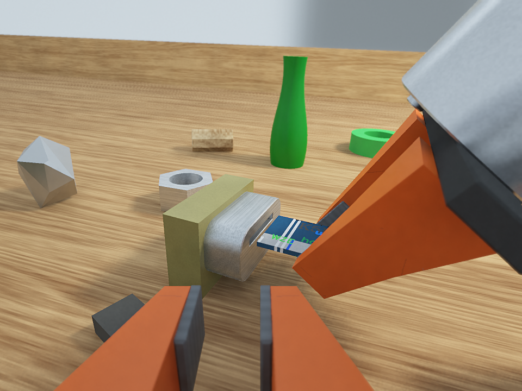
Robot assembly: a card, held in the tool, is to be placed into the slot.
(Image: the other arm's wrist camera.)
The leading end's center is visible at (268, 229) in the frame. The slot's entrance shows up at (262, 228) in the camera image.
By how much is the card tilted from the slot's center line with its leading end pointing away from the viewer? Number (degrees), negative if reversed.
+0.2
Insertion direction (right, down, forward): [-0.92, -0.19, 0.34]
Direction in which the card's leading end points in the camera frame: [-0.92, -0.19, 0.34]
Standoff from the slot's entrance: 2.7 mm
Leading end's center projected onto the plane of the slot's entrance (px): (262, 227)
